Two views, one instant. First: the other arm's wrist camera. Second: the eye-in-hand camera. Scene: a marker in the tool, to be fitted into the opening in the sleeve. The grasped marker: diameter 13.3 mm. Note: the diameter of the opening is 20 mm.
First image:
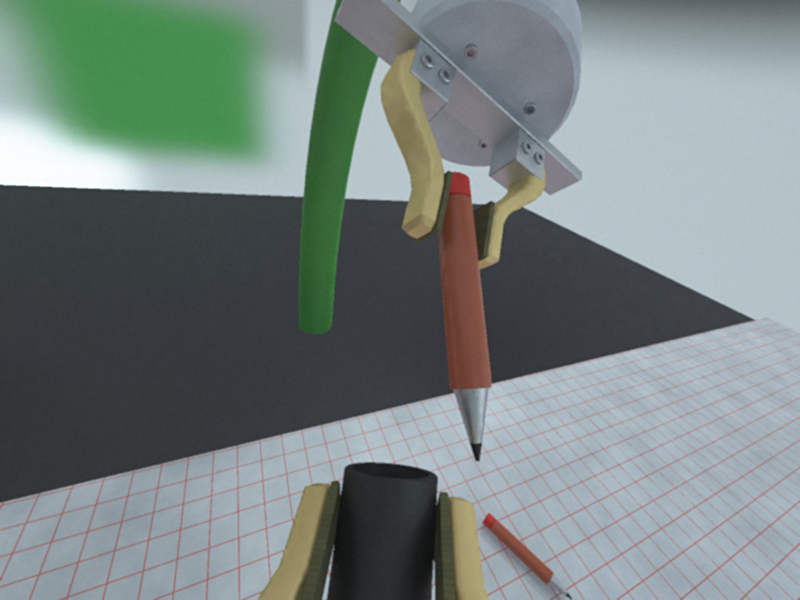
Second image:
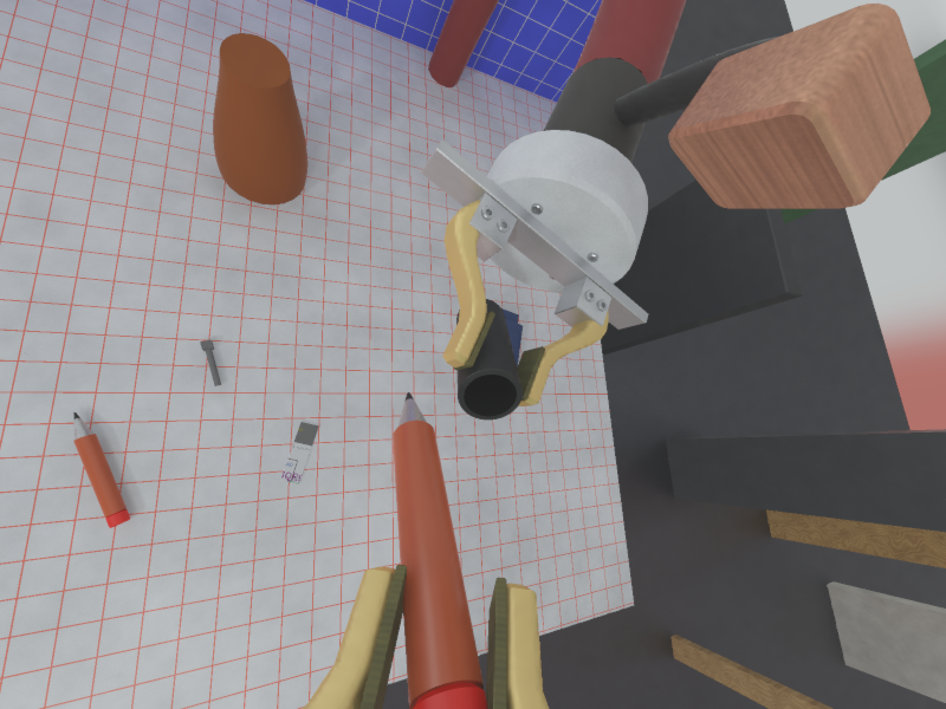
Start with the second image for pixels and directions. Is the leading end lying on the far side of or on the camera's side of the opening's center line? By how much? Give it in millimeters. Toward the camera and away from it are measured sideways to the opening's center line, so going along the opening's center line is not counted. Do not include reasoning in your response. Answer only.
camera's side, 3 mm
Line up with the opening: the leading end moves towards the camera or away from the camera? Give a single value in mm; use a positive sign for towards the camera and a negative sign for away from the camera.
-3
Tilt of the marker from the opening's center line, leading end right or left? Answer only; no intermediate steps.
left
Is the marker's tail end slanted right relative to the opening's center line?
yes
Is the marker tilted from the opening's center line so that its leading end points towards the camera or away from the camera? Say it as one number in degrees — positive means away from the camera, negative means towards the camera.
-0.3
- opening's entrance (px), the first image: (391, 470)
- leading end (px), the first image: (477, 460)
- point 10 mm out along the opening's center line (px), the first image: (395, 429)
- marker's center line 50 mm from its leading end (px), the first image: (462, 302)
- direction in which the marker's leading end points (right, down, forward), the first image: [0.05, 0.97, -0.23]
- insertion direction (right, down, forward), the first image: [-0.09, 0.94, -0.32]
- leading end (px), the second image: (408, 393)
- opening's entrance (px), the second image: (490, 396)
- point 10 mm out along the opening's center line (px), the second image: (492, 413)
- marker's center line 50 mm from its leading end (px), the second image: (423, 514)
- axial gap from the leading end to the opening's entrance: 3 mm
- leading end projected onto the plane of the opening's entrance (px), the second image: (409, 389)
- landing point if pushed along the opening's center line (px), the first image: (477, 470)
